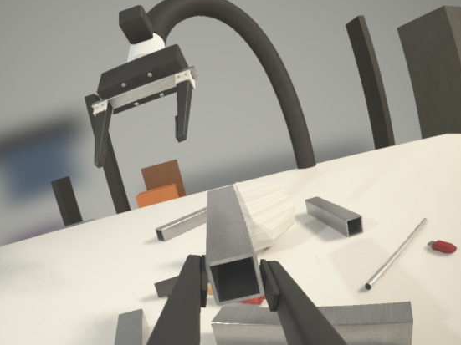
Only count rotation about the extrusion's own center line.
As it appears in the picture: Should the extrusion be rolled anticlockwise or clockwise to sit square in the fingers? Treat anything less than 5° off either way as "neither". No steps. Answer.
clockwise

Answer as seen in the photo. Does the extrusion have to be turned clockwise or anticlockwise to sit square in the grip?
clockwise
